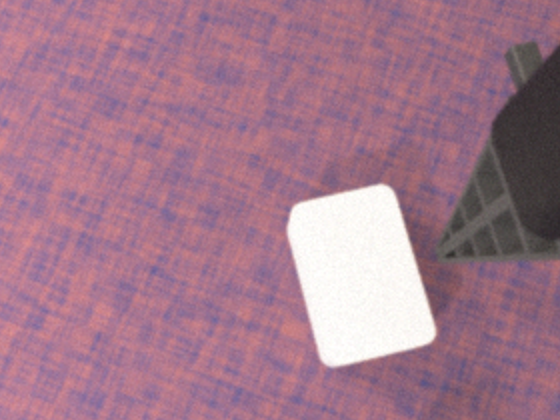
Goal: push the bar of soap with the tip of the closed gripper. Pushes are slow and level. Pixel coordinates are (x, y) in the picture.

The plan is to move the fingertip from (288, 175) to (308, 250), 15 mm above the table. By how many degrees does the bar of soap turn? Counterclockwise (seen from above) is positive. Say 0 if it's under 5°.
14
